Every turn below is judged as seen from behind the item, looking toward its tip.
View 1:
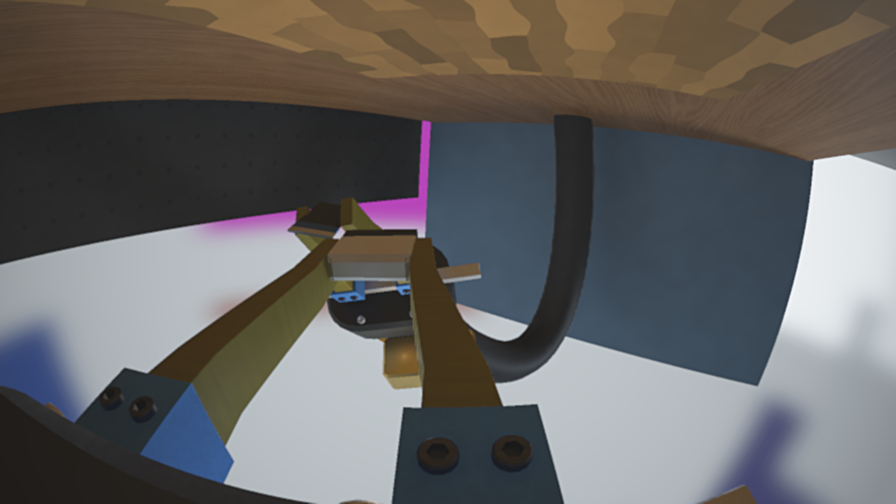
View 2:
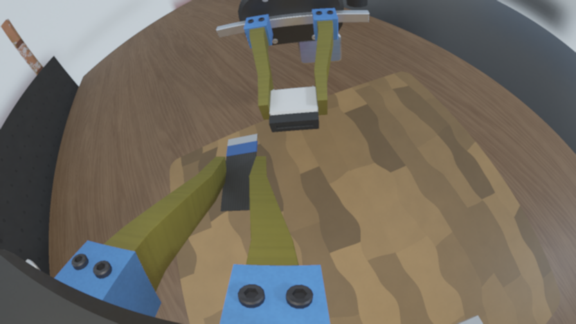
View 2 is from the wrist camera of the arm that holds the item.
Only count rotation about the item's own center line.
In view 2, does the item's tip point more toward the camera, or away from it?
Away
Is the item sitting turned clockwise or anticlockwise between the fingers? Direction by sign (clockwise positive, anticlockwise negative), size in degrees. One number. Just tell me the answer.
-19.4
